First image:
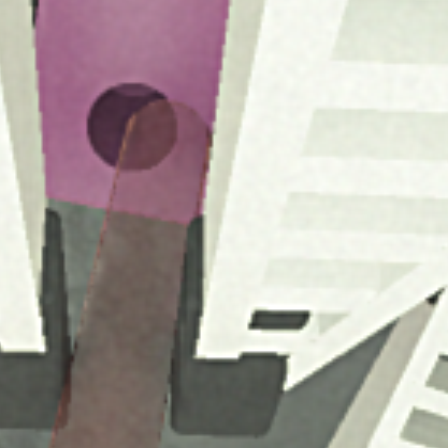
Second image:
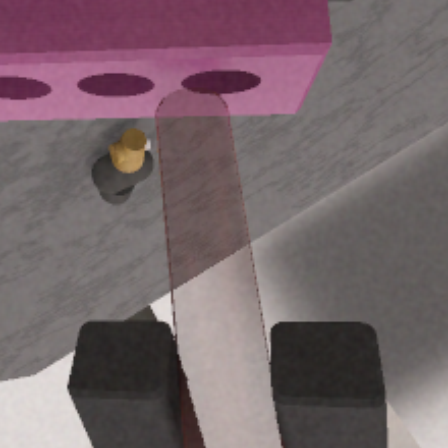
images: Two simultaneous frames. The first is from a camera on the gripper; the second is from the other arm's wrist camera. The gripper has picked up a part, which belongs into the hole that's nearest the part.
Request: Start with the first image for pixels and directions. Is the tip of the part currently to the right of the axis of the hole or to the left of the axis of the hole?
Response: Right

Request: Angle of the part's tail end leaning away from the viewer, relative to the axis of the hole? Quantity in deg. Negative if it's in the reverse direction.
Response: 18

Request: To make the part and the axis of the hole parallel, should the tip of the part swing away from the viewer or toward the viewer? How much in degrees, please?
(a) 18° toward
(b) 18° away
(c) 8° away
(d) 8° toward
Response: b

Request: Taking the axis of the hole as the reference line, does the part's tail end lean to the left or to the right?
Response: Left

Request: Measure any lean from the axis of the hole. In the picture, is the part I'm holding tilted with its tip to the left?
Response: No

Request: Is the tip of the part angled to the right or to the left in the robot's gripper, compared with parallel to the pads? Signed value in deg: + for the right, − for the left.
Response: 7
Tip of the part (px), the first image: (169, 133)
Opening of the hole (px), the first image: (132, 128)
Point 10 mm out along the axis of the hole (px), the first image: (130, 162)
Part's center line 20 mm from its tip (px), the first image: (142, 262)
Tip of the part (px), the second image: (190, 106)
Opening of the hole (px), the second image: (220, 82)
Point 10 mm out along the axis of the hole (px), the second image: (225, 162)
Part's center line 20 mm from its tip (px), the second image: (210, 258)
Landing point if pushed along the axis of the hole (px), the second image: (190, 86)
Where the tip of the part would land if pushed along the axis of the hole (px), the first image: (169, 124)

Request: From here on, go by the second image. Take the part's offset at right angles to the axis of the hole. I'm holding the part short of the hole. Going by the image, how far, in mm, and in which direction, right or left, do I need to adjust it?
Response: 4 mm, right
